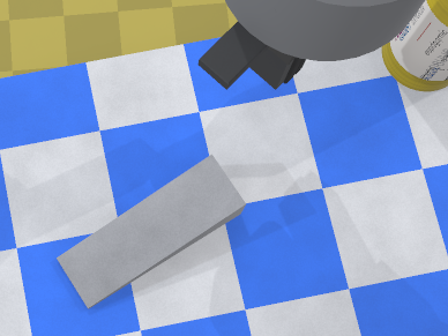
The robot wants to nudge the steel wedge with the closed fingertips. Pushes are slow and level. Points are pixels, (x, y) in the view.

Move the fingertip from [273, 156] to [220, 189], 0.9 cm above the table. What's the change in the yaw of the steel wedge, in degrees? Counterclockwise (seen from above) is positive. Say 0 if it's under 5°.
0
